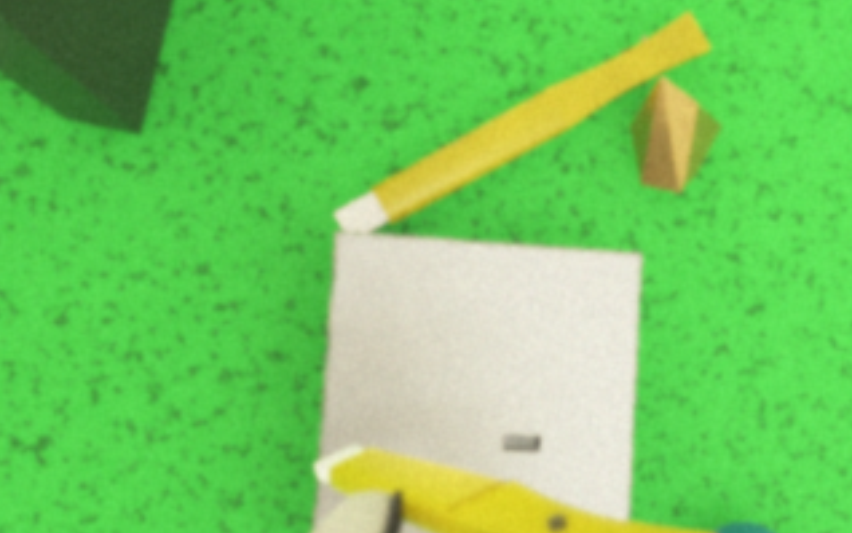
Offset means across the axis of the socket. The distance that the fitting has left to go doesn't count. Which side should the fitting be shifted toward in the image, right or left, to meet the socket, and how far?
Right, 33.0 mm
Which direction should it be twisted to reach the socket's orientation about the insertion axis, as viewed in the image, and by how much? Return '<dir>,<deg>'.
clockwise,25
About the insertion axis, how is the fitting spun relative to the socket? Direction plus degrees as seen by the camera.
CCW 25°
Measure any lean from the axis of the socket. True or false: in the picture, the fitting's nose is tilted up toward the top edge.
True
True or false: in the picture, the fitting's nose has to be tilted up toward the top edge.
False
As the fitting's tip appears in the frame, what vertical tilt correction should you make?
Tip tilted down
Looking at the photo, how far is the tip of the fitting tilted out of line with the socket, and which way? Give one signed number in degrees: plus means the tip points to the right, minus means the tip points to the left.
-22°
